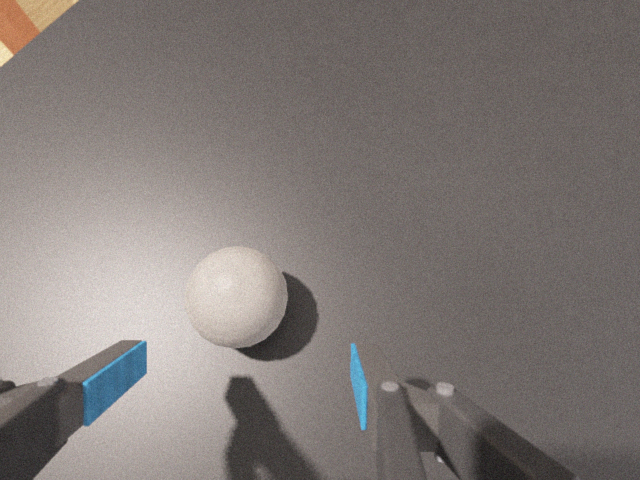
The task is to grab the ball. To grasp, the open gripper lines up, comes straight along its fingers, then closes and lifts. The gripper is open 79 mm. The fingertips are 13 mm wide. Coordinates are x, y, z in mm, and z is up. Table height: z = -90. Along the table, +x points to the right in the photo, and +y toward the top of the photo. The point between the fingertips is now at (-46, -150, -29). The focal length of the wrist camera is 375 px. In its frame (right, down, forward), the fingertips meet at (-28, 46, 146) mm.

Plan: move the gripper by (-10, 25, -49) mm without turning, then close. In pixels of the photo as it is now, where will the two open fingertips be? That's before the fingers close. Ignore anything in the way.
(173, 315) and (322, 318)

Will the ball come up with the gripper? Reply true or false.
true
